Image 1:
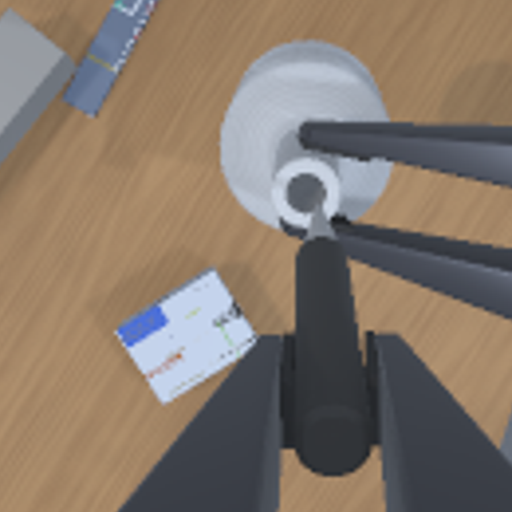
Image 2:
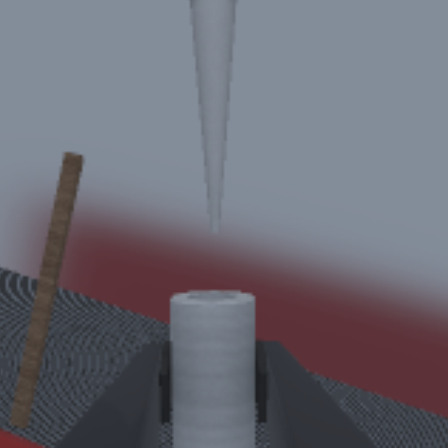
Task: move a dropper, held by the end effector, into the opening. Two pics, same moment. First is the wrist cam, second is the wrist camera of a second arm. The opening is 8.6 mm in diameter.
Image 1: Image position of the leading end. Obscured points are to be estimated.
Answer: (318, 207)
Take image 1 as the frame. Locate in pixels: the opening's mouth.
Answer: (305, 193)
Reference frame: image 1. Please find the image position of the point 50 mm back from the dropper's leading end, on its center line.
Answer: (323, 285)
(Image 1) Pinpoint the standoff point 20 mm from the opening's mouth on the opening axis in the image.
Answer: (305, 218)
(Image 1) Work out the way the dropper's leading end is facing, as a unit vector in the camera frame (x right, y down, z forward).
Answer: [-0.03, -0.35, 0.93]
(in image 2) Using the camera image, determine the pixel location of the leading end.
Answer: (215, 231)
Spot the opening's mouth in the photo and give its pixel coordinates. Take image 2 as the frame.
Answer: (212, 296)
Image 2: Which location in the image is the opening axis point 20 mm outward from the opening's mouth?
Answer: (210, 179)
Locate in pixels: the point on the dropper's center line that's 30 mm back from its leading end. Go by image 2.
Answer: (213, 43)
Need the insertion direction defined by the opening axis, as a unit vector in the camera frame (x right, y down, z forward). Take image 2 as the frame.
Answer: [0.01, 0.98, 0.20]
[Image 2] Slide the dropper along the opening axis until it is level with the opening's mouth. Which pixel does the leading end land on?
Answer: (215, 298)
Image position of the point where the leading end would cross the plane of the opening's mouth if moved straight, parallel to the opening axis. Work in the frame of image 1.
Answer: (318, 193)
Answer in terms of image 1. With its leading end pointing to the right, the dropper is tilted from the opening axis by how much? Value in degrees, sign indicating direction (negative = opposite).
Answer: -0.7
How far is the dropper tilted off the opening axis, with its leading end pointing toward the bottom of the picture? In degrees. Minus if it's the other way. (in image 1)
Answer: 0.0
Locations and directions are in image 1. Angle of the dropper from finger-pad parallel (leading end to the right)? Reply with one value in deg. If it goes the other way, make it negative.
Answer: -1.1
